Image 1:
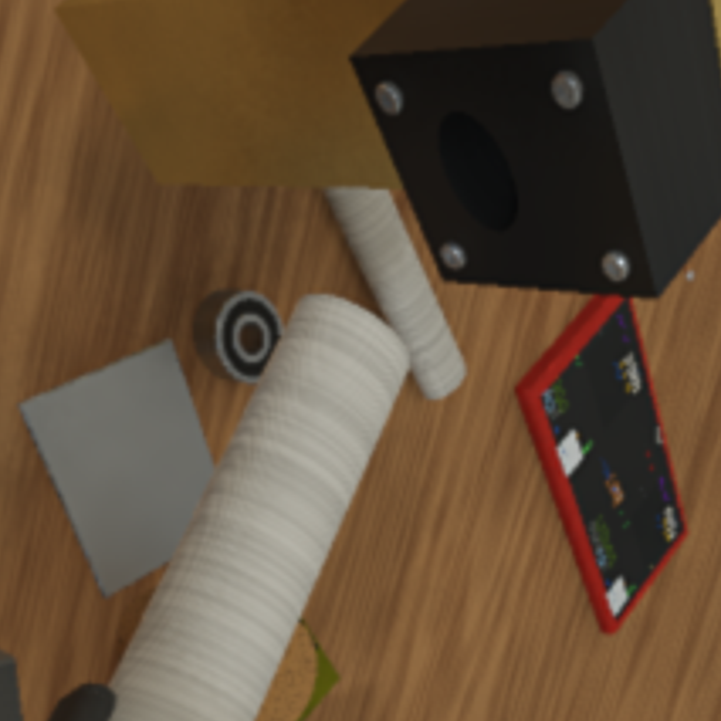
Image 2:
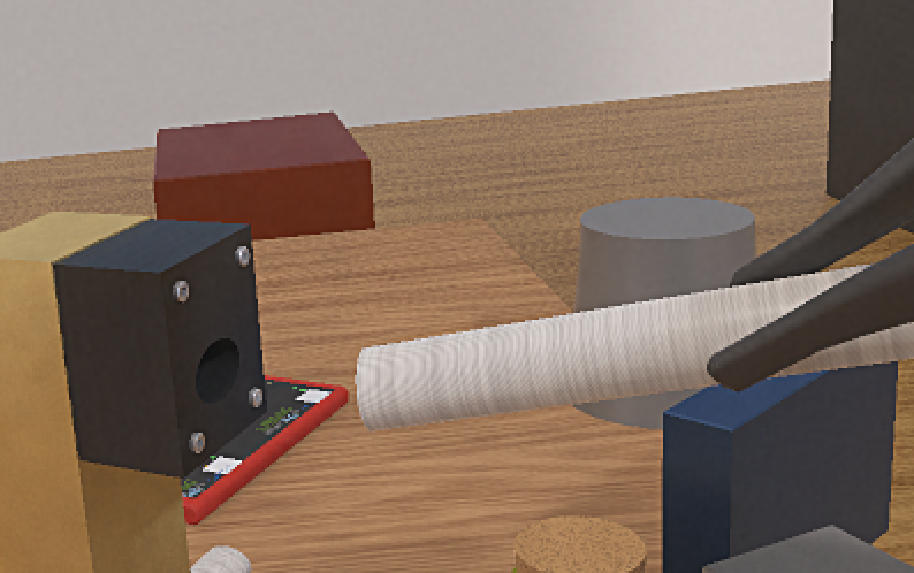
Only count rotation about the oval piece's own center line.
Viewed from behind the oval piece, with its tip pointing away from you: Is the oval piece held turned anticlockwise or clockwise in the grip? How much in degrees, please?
anticlockwise, 22 degrees
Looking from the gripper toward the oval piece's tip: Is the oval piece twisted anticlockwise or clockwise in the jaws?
anticlockwise
